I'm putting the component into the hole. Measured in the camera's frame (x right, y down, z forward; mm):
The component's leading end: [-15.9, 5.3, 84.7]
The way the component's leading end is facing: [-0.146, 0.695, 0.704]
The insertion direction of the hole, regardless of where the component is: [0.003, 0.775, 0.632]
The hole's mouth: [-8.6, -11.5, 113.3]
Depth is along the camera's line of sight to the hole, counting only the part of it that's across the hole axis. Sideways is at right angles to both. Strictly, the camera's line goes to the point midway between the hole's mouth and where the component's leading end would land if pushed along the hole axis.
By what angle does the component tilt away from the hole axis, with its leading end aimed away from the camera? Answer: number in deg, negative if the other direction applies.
7
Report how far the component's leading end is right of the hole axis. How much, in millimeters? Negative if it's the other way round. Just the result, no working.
-12.2
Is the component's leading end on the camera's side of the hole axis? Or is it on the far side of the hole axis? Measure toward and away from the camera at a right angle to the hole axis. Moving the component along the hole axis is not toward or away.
Camera's side
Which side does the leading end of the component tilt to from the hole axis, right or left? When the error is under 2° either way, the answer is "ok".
Left
